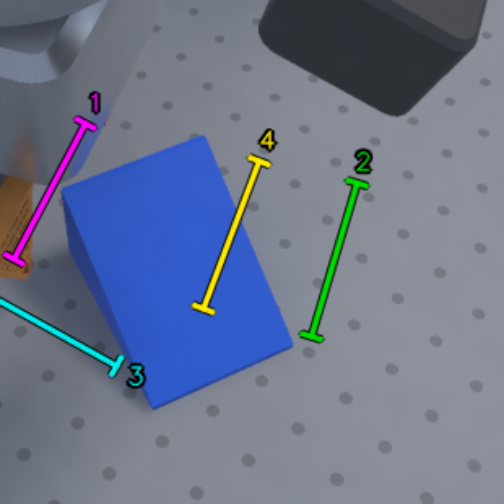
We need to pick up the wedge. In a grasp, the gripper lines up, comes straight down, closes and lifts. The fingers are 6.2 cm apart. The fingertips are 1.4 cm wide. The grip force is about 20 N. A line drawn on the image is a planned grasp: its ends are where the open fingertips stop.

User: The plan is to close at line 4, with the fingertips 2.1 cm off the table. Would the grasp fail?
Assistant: Yes.
